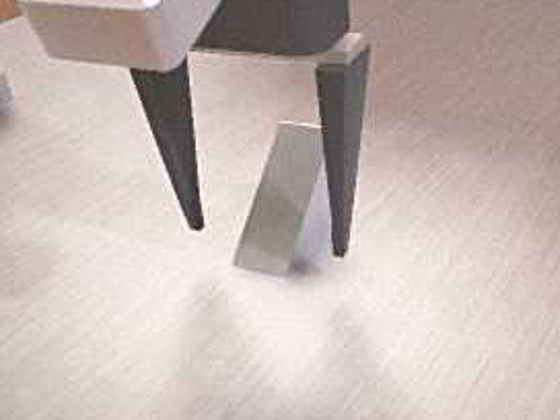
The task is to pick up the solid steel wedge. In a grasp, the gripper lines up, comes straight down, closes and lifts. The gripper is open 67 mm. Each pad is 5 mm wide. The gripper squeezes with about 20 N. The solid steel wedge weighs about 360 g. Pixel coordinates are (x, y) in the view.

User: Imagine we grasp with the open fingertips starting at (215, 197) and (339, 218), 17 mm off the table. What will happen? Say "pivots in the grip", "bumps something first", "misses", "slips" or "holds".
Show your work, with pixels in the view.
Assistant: Way in: clear.
The fingers overlap it by 12 mm from their tips.
Width at the pads: 28 mm
Once gripped, the pads press on it about 5° from head-on.
Weight: about 360 g
Center of mass: (293, 201), 8 mm horizontally from the middle of where it's gripped
The pads can hold that.
Answer: holds
